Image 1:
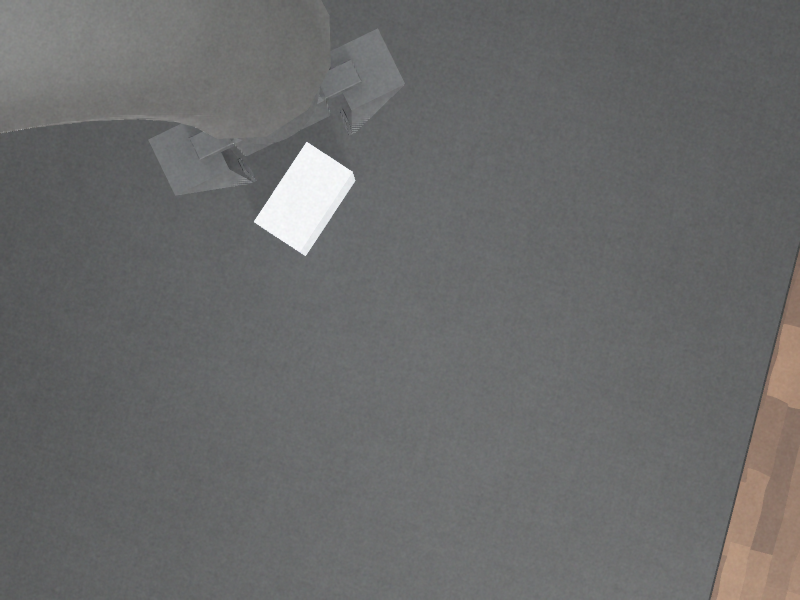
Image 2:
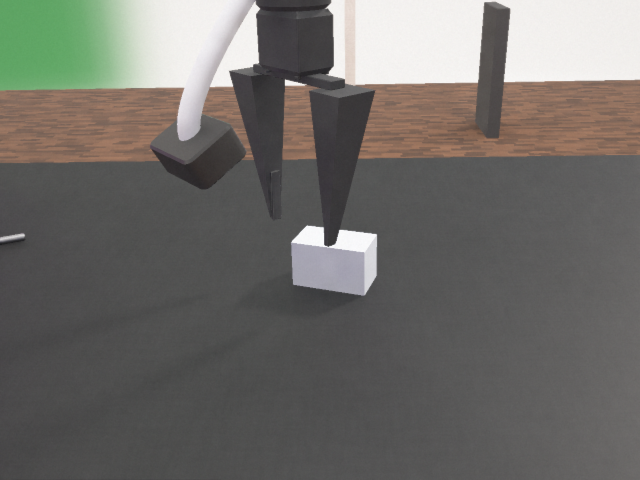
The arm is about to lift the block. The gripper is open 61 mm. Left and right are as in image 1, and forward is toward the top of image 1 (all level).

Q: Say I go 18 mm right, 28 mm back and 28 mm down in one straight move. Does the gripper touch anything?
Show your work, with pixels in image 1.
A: Path of the gripper's tip: [300, 152] to [334, 205]
Height above the table: 46 mm to 18 mm
After 16 mm, a finger hits the block at [268, 201].
Answer: Yes.
